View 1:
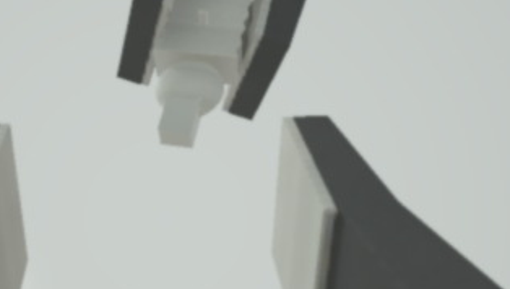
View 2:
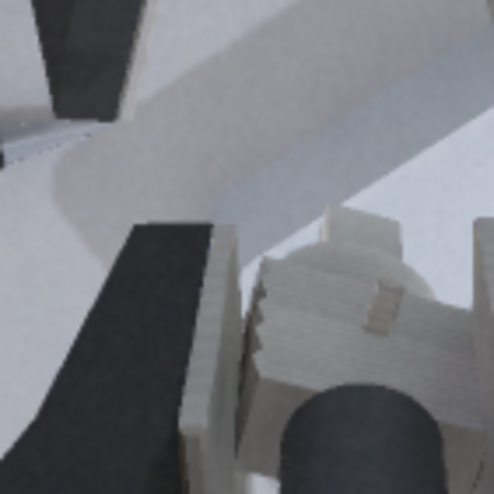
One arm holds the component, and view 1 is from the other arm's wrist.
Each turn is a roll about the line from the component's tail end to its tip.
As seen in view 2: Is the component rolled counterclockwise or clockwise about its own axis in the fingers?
Clockwise
